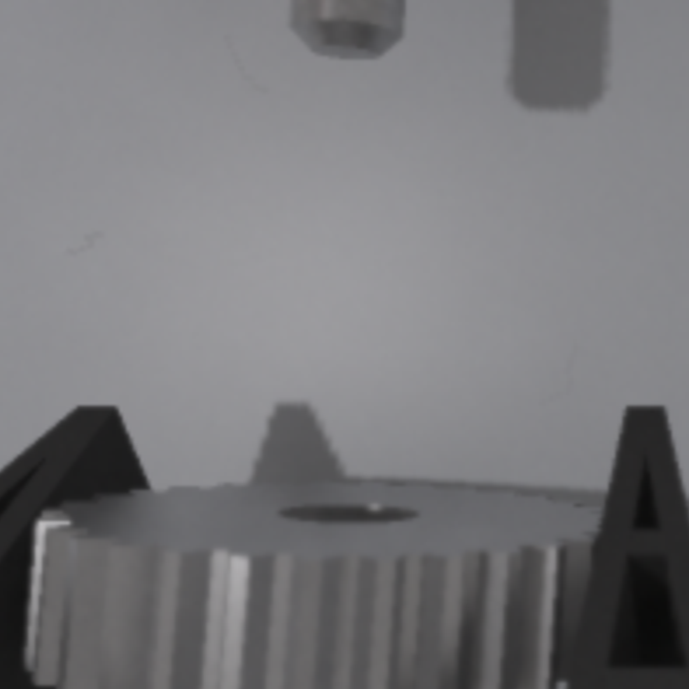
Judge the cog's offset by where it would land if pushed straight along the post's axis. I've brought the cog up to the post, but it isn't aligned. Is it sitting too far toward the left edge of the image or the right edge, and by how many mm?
The right edge, 2 mm
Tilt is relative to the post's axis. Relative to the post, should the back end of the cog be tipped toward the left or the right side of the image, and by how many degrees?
Toward the right side, 2 degrees
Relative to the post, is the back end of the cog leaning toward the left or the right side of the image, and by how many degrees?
Toward the left side, 2 degrees
